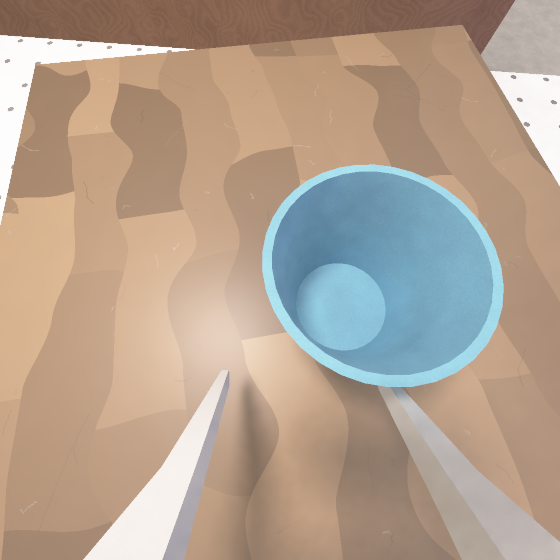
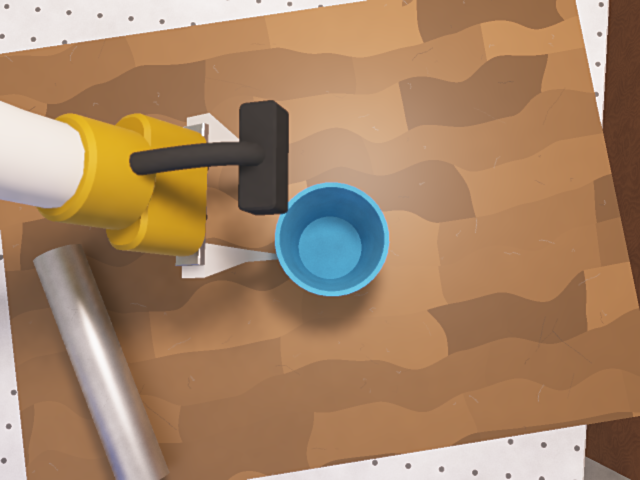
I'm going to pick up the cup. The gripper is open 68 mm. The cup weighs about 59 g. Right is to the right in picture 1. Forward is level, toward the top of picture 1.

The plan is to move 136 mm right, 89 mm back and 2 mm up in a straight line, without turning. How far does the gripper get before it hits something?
All the way
